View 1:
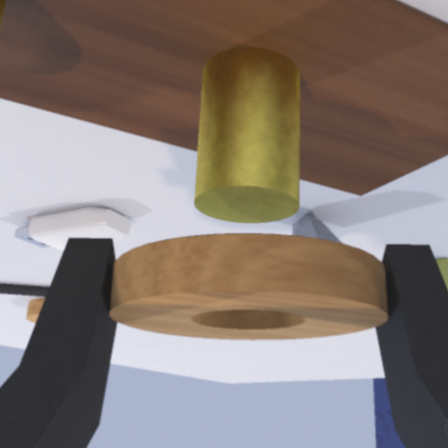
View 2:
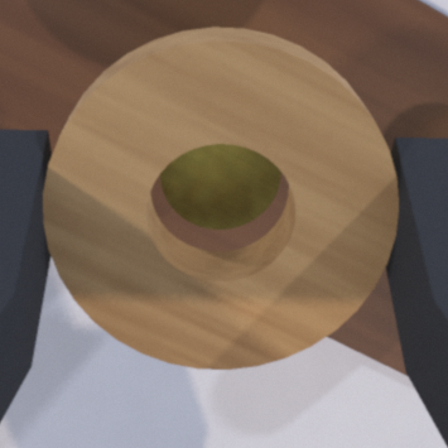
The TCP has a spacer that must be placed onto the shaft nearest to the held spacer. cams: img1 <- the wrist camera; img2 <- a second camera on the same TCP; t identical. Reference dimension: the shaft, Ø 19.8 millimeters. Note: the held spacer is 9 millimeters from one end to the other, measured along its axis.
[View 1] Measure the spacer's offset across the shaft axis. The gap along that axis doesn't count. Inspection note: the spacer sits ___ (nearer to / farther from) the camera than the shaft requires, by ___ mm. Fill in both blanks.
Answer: Farther from, 3 mm
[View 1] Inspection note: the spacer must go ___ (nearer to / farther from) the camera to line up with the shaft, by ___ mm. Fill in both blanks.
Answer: Nearer to, 3 mm
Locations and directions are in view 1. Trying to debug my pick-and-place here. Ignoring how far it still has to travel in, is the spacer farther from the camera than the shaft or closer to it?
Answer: Farther
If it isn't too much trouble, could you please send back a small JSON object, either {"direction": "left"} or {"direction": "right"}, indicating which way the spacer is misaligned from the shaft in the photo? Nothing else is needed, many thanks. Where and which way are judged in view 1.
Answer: {"direction": "right"}
